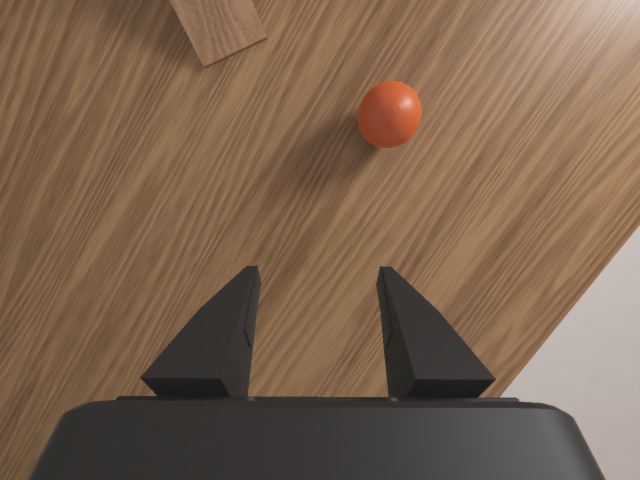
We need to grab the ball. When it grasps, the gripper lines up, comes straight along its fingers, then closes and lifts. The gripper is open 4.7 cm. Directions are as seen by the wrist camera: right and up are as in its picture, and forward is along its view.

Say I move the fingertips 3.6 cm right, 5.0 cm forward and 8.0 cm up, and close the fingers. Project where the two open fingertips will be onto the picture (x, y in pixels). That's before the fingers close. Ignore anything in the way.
(342, 121) and (426, 122)

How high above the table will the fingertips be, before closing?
2.1 cm

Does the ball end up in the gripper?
Yes
